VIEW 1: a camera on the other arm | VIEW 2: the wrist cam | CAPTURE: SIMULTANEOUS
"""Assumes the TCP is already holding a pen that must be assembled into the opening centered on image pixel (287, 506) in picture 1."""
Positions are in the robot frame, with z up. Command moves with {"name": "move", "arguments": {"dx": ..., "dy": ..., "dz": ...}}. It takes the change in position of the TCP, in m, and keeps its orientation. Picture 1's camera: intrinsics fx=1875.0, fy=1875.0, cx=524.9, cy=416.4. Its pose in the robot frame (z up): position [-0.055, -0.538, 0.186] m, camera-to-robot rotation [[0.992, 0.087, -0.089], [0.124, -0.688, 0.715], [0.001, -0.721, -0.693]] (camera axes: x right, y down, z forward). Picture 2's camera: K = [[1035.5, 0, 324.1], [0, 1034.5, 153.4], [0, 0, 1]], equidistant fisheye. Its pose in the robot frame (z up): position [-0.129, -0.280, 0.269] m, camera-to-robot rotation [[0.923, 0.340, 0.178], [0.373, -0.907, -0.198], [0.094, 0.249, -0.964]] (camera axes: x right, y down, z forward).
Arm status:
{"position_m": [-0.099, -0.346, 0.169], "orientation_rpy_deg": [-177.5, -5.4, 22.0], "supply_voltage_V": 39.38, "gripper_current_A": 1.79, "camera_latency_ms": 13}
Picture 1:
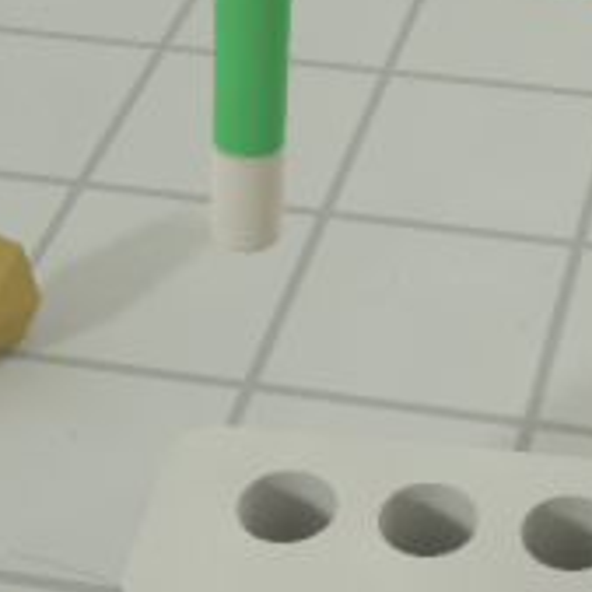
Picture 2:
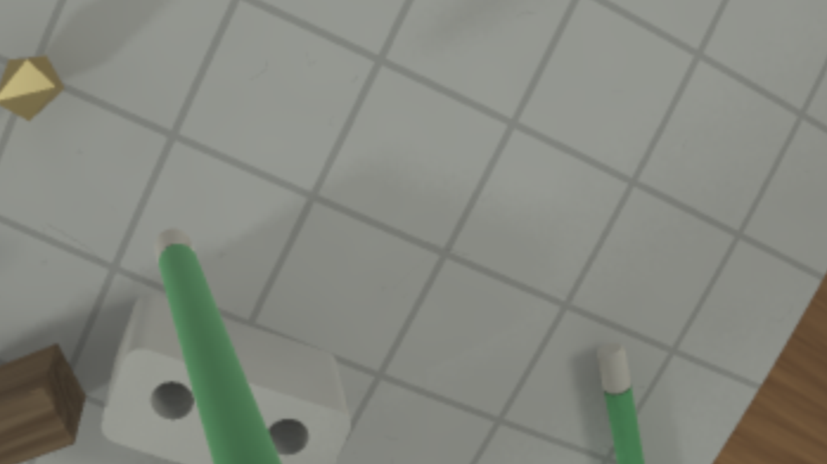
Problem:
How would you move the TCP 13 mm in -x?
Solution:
{"name": "move", "arguments": {"dx": -0.013, "dy": 0.000, "dz": 0.000}}
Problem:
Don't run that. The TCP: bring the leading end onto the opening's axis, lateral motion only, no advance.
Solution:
{"name": "move", "arguments": {"dx": 0.014, "dy": -0.041, "dz": 0.000}}
